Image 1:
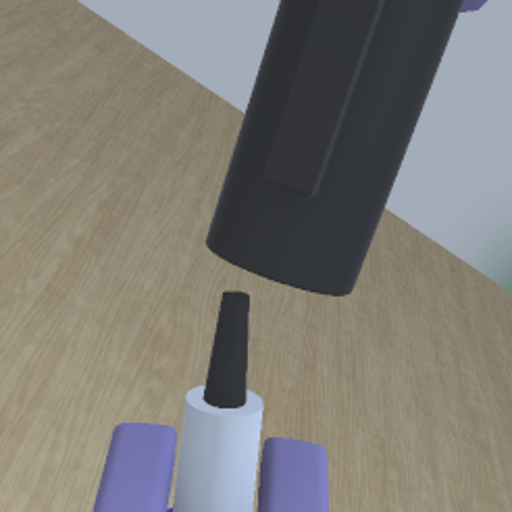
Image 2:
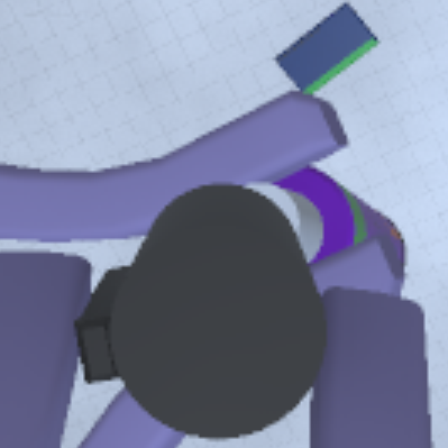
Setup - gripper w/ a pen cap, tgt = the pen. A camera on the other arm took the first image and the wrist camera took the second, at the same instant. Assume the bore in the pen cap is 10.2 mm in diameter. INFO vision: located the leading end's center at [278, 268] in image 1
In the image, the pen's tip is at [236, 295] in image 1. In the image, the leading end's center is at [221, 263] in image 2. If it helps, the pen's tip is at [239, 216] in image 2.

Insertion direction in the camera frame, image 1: [-0.09, 0.87, 0.49]
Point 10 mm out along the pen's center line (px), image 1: [247, 187]
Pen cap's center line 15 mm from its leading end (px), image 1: [337, 97]
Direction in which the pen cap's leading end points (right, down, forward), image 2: [0.04, -0.19, 0.98]
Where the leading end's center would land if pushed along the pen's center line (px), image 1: [273, 307]
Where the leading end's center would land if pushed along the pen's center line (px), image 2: [229, 264]
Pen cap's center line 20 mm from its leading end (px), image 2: [220, 296]
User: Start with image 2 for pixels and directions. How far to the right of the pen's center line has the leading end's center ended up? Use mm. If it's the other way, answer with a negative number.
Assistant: -1.0
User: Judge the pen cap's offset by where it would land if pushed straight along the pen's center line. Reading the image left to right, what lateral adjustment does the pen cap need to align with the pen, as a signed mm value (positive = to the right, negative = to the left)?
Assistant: +1.0 mm
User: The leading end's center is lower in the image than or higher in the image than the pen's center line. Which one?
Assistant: Lower
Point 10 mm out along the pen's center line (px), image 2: [219, 209]
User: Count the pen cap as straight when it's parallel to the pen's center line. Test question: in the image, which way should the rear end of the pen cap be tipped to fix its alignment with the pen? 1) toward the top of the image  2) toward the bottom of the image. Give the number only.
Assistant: 1
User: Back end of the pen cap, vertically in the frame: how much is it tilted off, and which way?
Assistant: 9°, down
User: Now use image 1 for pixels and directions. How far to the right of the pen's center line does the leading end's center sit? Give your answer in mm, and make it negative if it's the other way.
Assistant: 3.6
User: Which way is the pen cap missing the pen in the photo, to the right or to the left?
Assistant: It's missing it to the right.
